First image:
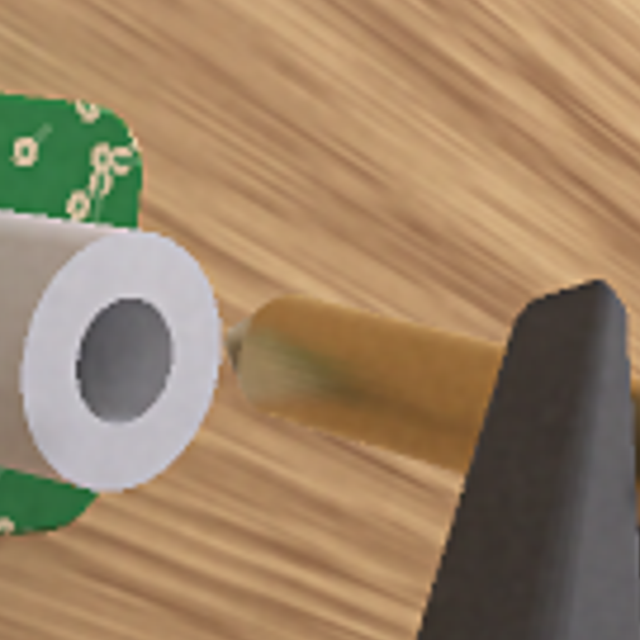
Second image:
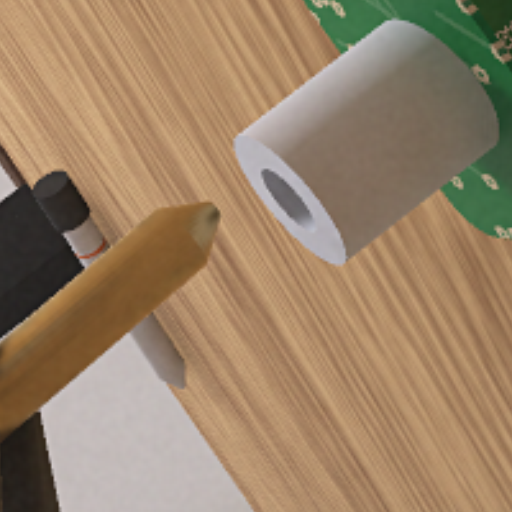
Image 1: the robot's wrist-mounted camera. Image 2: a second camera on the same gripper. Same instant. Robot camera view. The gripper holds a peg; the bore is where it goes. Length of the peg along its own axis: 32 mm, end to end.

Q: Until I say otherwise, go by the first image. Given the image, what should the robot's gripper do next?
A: Tilt the peg's back end 3° up in the image, pivoting on its tip. Shift the peg 2.0 mm down in the image and 2.6 mm toward the camera. Then push it straight in.
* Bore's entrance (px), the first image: [125, 360]
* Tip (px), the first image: [236, 341]
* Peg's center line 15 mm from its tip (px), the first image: [452, 401]
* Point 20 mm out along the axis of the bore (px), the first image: [420, 419]
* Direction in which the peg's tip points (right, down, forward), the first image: [-0.74, -0.11, 0.67]
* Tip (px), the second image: [214, 208]
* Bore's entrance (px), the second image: [288, 200]
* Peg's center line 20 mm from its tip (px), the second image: [28, 367]
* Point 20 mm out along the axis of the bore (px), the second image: [93, 351]
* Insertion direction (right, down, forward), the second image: [0.79, -0.61, 0.04]
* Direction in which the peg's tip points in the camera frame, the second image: [0.77, -0.64, 0.09]
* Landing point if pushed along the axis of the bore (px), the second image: [261, 172]
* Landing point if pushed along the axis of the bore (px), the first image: [170, 329]
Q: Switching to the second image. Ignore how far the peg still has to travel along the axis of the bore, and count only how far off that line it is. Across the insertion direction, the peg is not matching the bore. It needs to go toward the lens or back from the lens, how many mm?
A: Toward the lens, 1.0 mm.
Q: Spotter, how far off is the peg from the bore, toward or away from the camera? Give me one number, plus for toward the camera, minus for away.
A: -1.0 mm
